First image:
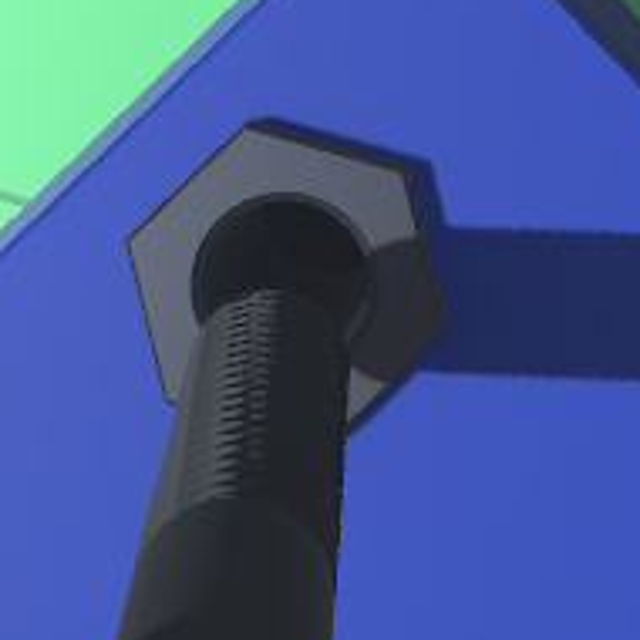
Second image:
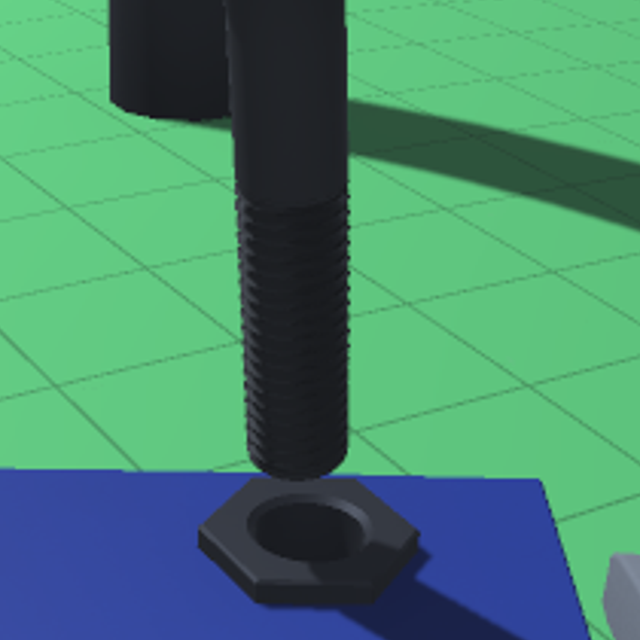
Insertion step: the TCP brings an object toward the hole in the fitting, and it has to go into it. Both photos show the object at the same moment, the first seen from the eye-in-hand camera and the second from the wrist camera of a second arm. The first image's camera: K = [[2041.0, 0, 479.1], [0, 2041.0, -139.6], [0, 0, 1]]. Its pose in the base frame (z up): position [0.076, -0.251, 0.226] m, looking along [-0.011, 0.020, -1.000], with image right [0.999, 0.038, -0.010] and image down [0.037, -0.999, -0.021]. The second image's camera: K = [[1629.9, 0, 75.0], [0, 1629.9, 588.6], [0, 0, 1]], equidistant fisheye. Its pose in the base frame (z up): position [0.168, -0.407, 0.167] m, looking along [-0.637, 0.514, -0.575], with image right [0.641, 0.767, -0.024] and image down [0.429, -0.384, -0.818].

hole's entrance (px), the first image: [284, 286]
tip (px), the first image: [270, 362]
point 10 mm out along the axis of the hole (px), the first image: [270, 311]
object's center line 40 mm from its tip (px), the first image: [227, 631]
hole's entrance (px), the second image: [309, 526]
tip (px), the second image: [297, 451]
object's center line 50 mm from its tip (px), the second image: [287, 50]
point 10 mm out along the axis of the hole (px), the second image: [314, 454]
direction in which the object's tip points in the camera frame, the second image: [0.10, 0.73, 0.68]
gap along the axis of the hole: 12.0 mm
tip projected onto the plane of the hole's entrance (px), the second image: [292, 538]
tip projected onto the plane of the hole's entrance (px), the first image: [287, 328]
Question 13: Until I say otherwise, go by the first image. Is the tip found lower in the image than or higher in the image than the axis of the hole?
lower
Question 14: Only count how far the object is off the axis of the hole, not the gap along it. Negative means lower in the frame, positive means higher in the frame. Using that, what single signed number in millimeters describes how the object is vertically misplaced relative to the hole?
-3.4 mm
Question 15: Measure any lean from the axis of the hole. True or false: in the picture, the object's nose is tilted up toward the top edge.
True
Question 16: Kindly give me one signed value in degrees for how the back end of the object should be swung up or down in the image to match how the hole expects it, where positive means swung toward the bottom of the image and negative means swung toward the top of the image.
-8°
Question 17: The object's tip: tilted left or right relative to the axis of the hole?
left
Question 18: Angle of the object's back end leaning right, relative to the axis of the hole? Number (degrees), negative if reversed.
+3
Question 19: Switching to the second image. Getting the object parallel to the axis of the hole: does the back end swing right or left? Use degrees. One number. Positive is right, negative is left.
+3
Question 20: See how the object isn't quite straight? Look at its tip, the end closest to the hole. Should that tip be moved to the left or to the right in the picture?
Left
